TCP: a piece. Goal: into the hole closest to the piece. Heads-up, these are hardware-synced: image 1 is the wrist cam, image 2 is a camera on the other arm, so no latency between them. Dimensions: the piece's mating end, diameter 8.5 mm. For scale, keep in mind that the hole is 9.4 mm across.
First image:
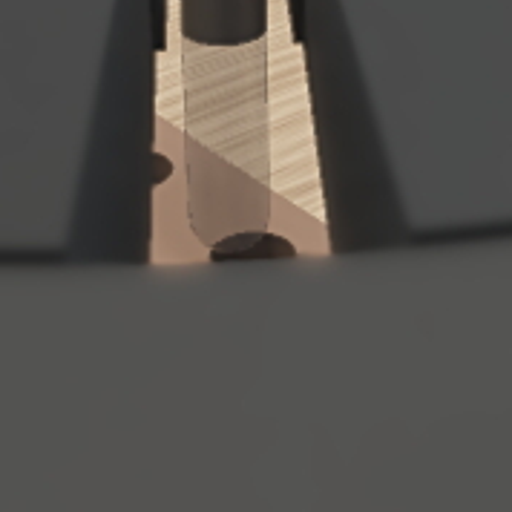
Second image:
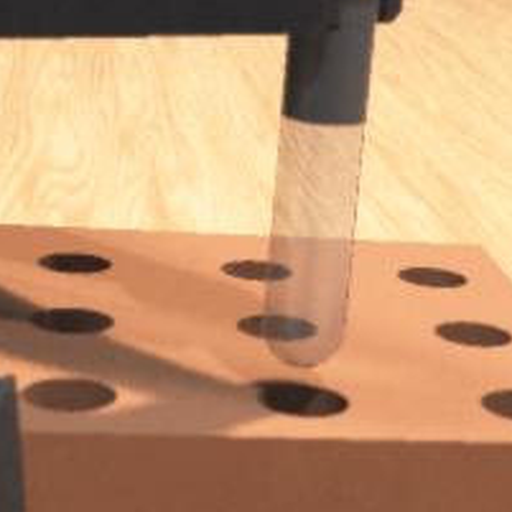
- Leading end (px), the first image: (229, 245)
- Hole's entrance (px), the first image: (253, 255)
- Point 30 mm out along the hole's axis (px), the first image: (243, 9)
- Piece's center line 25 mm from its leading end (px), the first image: (224, 37)
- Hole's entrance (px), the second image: (303, 400)
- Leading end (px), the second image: (300, 364)
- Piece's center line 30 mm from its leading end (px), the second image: (327, 77)
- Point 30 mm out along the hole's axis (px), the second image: (328, 109)
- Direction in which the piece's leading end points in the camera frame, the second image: [-0.09, 0.98, 0.20]
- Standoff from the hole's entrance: 2.7 mm
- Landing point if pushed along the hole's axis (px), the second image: (298, 389)
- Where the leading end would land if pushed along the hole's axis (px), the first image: (230, 266)
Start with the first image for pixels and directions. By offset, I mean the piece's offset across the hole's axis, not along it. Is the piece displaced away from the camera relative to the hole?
No
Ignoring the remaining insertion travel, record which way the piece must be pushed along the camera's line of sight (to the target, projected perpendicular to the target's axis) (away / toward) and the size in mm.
Away, 1.8 mm
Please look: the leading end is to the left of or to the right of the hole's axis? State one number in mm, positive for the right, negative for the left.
-2.4
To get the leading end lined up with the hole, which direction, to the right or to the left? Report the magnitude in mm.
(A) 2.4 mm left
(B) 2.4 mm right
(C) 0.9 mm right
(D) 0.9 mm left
B
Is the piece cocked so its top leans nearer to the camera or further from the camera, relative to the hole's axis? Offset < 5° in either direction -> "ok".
ok
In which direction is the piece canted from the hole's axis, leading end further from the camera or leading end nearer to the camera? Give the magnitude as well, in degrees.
Nearer, 1°
